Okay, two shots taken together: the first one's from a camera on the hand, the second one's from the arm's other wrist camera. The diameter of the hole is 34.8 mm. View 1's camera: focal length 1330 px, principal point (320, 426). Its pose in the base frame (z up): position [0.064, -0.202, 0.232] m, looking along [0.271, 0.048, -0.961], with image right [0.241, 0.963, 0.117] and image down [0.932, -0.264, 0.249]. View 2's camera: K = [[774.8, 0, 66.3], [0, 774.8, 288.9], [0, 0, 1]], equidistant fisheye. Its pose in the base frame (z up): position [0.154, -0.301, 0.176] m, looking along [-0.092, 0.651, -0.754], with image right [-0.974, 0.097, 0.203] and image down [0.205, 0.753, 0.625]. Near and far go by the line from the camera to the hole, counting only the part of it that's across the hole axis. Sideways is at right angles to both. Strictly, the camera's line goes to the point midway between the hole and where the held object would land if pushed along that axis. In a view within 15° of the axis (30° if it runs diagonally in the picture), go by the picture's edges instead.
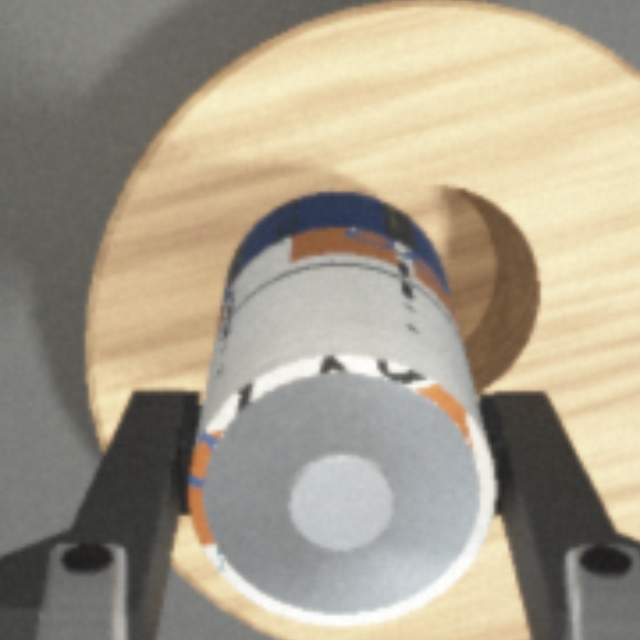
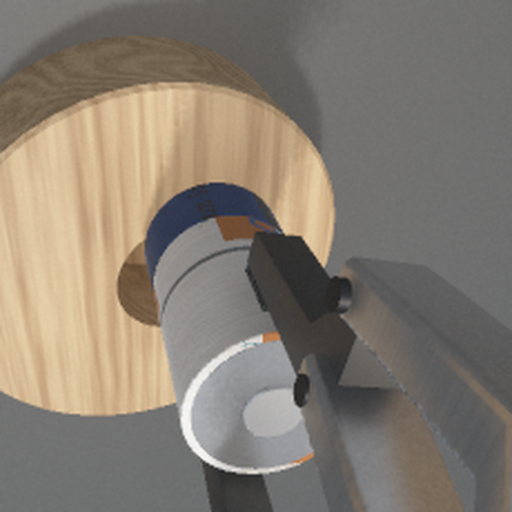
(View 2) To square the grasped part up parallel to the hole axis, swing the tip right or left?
left
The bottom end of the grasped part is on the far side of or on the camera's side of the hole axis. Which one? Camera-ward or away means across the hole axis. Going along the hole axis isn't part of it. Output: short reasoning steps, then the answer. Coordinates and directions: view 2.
View 2: tip at (212, 244), hole at (181, 276)
View 1: tip at (336, 298), hole at (431, 298)
Let g be the gap along the axis, d the offset away from view 2's camera, and s the offset to the right in view 2
s ≈ 10.7 mm
In view 2 it looks -3.5 mm out along the axis: 0.69 g + 0.73 d - 0.03 s = -3.5
In view 1 it looks 8.8 mm across the axis (down is positive): -0.96 d - 0.26 s = 8.8
Solving: g = 8.2 mm, d = -12.1 mm
Answer: camera's side
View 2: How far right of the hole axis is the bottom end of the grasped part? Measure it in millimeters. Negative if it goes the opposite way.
10.7
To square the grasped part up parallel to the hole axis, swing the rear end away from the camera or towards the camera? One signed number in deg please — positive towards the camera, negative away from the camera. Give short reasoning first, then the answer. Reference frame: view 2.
If it were straight, the grasped part would be seen about 42° from end-on
It's seen about 30° from end-on
Its rear end leans 42 - 30 = 12° towards the camera, so its tip points away from the camera
Answer: -12
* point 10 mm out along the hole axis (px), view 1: (444, 308)
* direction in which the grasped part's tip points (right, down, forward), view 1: [0.00, -0.44, 0.90]
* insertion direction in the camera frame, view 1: [-0.12, -0.25, 0.96]
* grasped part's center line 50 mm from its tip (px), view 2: (259, 371)
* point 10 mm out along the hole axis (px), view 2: (193, 301)
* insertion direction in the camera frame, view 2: [-0.20, -0.63, 0.75]
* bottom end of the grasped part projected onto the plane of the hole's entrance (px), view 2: (201, 225)
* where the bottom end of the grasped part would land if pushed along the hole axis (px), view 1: (329, 290)
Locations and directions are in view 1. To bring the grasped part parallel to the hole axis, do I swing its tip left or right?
left
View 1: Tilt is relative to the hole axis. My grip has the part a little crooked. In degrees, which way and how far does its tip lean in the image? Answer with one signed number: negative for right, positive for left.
-7°
